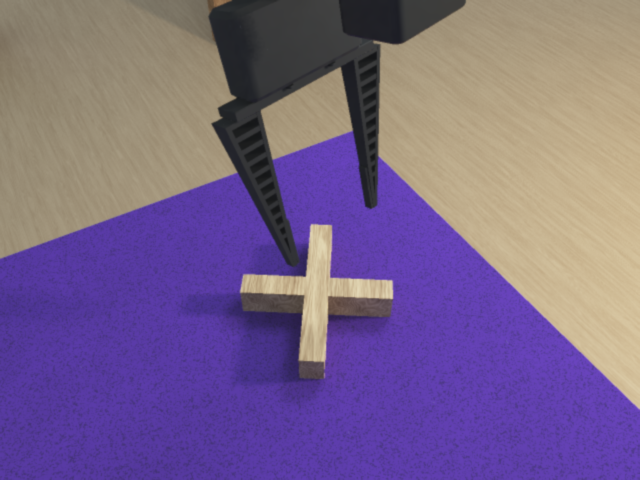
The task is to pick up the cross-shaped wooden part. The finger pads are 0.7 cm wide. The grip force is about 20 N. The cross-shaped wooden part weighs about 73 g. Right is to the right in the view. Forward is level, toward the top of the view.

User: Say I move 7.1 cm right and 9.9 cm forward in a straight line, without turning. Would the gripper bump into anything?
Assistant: No
